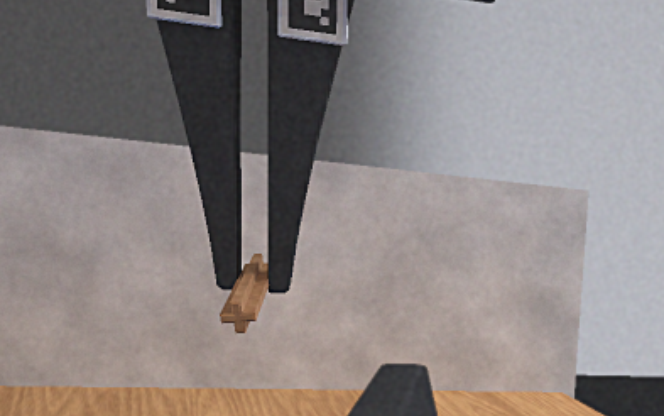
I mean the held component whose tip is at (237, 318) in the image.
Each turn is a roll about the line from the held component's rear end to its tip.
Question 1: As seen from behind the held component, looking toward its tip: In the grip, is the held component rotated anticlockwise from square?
No
